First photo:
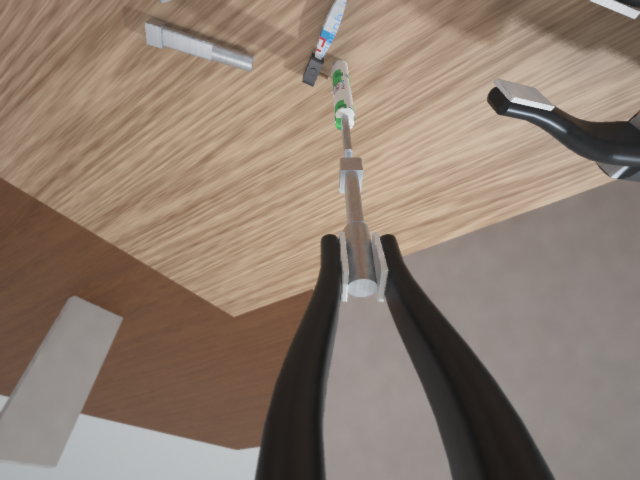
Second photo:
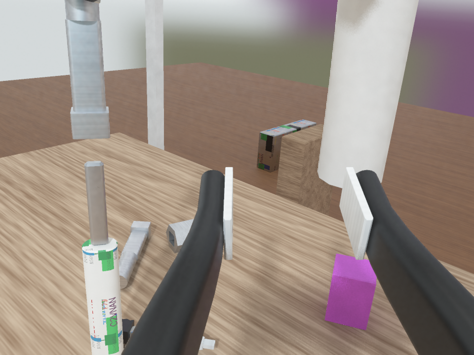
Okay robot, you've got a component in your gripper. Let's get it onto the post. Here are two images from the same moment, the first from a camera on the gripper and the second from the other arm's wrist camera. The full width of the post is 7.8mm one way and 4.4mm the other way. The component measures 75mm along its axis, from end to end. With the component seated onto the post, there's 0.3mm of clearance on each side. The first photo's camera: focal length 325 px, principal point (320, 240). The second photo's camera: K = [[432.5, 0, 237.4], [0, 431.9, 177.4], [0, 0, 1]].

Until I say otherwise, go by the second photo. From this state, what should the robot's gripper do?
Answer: It's lined up and straight, so slide it straight on.
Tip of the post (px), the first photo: (348, 156)
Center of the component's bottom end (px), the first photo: (349, 169)
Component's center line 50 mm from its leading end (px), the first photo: (357, 239)
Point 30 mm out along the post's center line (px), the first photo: (352, 191)
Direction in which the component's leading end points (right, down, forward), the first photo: [0.00, -0.74, 0.67]
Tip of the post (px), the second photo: (93, 162)
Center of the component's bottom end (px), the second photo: (91, 135)
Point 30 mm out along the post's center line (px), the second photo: (88, 91)
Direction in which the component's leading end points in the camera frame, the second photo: [-0.06, 0.92, 0.39]
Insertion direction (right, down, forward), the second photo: [-0.06, 0.92, 0.39]
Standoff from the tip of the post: 12 mm
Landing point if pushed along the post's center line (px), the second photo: (93, 162)
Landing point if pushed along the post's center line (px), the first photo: (348, 156)
